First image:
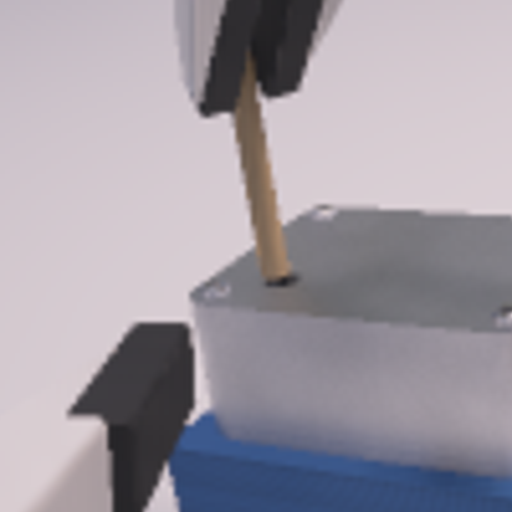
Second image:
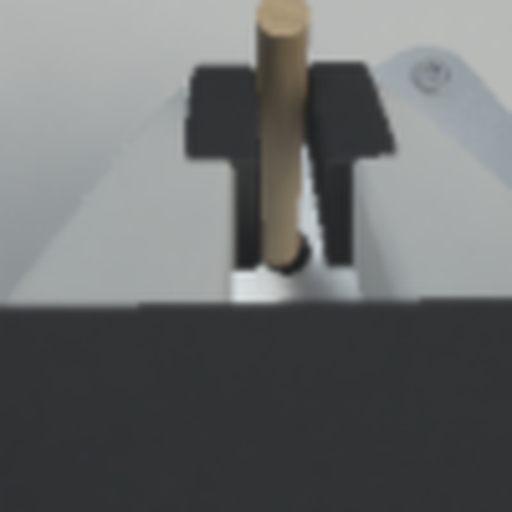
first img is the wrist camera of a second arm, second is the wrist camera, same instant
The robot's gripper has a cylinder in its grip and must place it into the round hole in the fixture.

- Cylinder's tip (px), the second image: (277, 245)
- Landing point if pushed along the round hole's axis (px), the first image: (276, 282)
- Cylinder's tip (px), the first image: (275, 273)
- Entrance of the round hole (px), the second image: (285, 251)
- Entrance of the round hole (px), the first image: (282, 280)
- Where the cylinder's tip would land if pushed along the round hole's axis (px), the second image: (277, 251)
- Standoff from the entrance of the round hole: 0.17 cm
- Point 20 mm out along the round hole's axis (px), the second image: (288, 181)
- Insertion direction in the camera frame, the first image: [0.13, 0.92, 0.37]
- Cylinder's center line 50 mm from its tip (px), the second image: (282, 41)
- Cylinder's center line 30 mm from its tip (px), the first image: (246, 114)

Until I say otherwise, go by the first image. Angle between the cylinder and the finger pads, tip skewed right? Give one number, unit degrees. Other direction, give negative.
0

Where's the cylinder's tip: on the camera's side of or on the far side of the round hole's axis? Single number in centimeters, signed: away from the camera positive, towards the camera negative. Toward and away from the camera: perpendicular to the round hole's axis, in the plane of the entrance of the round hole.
-0.04

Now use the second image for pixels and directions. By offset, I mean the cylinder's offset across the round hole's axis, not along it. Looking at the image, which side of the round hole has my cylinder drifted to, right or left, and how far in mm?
Left, 1.0 mm

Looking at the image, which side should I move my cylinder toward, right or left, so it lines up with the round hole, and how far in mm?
Right, 1.0 mm
